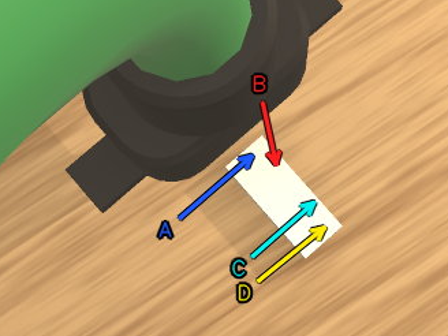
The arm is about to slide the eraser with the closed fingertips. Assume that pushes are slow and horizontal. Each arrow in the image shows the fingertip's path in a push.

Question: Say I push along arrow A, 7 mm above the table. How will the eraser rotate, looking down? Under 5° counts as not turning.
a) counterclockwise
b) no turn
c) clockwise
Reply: c
